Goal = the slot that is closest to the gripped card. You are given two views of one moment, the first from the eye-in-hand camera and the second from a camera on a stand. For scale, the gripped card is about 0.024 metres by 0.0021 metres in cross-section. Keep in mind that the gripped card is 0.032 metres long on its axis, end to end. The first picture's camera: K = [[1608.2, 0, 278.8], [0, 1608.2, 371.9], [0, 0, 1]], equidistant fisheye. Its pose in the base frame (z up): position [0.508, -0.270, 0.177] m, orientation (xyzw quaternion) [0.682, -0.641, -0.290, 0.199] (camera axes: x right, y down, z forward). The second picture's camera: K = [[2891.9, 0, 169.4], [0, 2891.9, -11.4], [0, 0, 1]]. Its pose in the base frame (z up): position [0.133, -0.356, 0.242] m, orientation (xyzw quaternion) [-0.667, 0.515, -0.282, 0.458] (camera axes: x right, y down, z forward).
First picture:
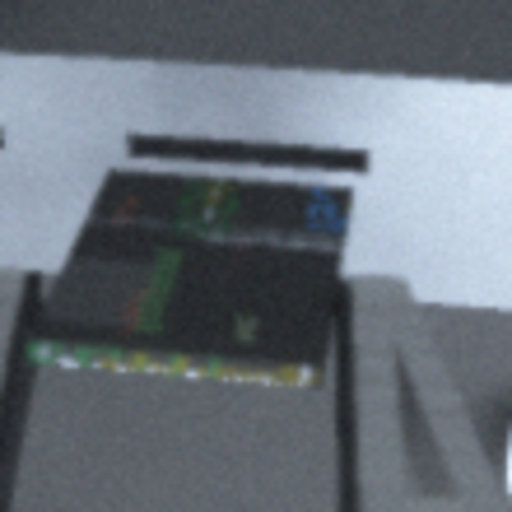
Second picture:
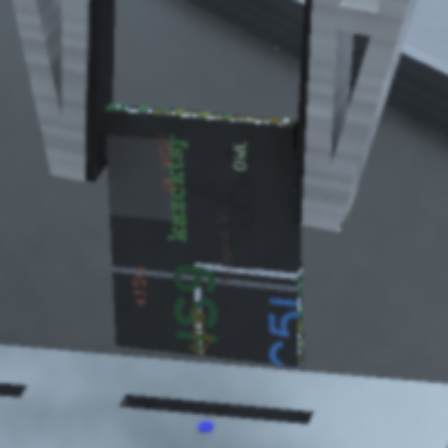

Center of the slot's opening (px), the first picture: [246, 153]
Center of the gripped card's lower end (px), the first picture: [230, 185]
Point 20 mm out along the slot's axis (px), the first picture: [212, 270]
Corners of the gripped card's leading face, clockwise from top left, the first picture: [108, 167], [354, 186], [353, 205], [109, 186]
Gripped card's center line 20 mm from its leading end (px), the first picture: [197, 289]
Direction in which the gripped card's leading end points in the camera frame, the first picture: [0.12, -0.55, 0.83]
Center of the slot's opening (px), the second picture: [215, 409]
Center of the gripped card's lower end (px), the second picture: [209, 353]
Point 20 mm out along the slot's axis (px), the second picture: [201, 271]
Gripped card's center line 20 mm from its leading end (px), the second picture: [203, 205]
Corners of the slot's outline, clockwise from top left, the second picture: [125, 394], [314, 411], [308, 424], [118, 406]
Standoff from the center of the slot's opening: 7.5 mm
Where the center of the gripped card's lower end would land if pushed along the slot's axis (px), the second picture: [214, 404]
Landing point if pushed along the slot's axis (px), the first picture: [242, 144]
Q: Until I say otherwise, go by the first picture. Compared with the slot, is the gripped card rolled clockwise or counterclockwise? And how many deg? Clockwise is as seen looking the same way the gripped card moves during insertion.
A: 1° clockwise
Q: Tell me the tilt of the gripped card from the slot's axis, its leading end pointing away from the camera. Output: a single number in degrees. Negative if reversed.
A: 7
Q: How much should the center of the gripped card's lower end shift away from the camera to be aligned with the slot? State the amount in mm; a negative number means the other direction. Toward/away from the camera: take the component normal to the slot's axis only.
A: 0.8
